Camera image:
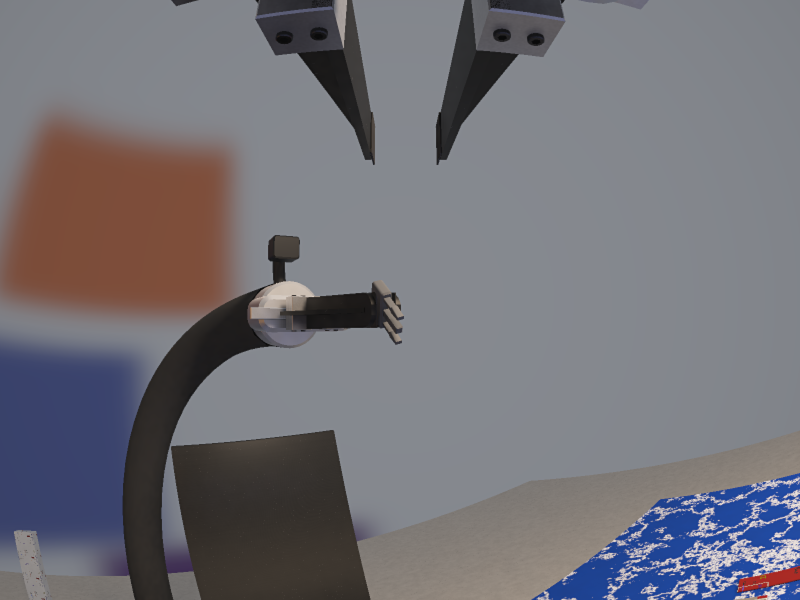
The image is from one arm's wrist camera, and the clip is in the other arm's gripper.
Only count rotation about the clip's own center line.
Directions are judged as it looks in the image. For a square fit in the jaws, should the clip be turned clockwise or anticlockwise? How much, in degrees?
Clockwise, 18°
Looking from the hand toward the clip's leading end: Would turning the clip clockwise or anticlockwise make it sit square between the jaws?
Anticlockwise
